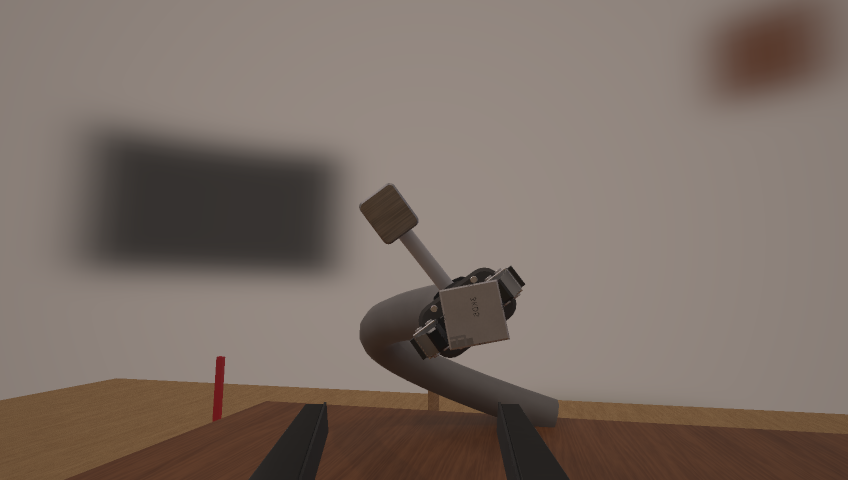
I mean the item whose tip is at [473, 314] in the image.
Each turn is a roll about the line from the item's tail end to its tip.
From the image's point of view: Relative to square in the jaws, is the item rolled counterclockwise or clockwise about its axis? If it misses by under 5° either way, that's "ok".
clockwise
